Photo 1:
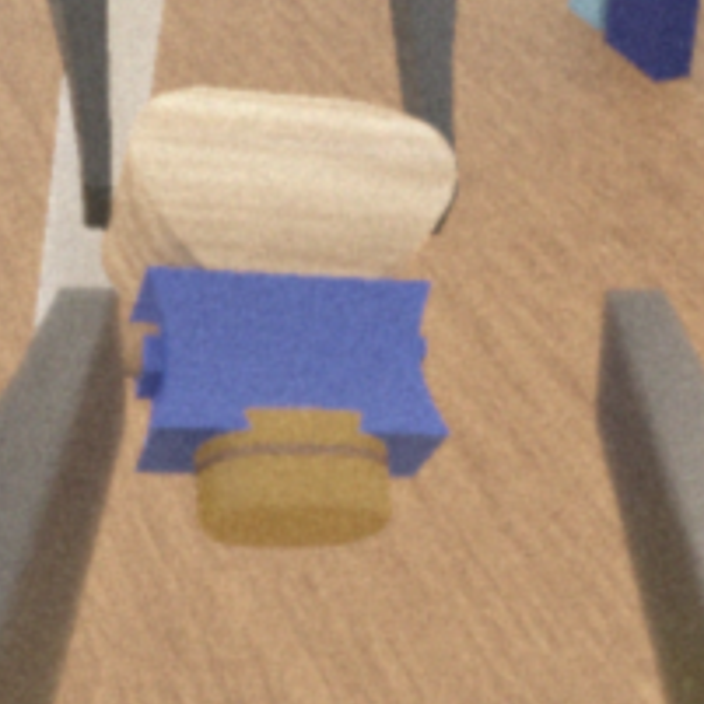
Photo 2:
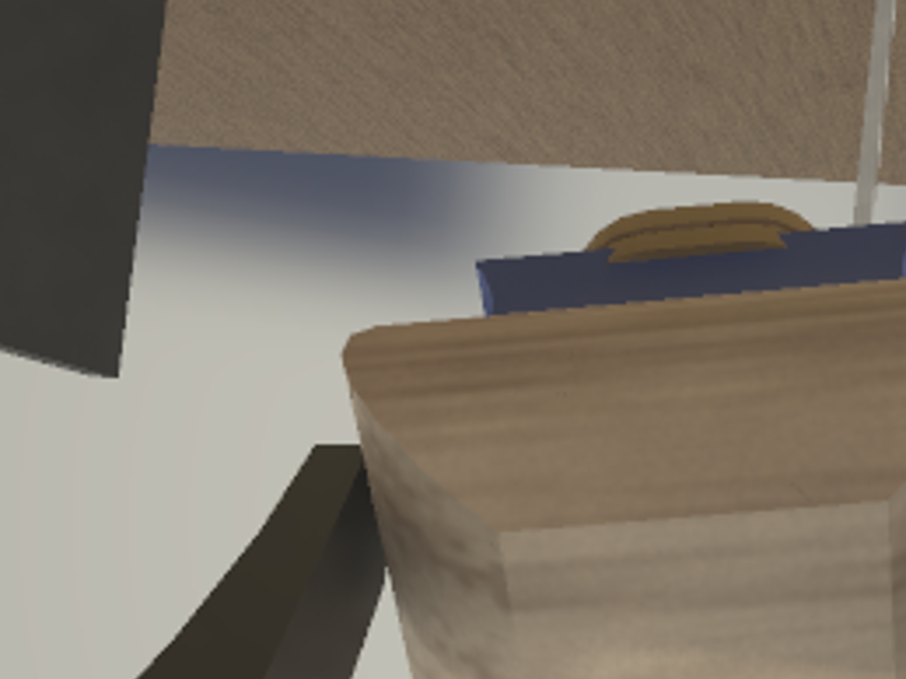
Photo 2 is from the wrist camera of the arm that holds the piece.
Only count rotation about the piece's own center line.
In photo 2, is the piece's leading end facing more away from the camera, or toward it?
Away
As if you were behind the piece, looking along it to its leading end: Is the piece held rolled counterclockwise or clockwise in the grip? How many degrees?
5° counterclockwise
